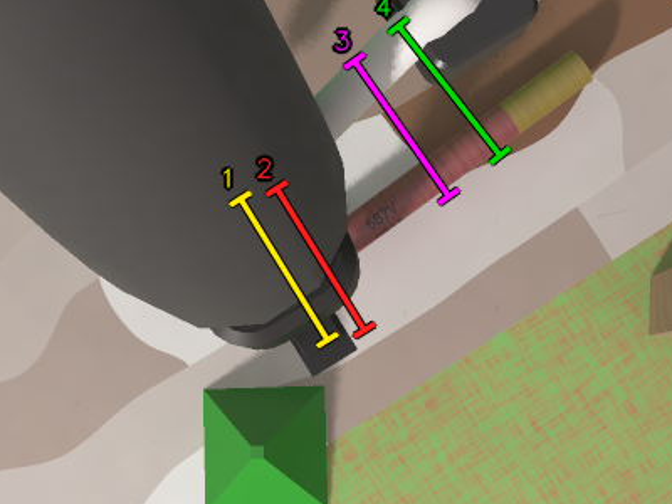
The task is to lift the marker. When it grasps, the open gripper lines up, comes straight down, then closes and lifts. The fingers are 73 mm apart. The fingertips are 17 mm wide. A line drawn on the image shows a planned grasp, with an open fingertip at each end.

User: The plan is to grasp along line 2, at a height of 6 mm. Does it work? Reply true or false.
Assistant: true
